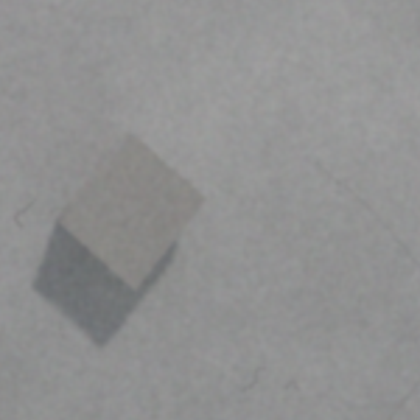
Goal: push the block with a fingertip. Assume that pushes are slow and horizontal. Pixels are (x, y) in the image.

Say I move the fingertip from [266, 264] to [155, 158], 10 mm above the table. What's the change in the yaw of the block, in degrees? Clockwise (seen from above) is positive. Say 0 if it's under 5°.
-47
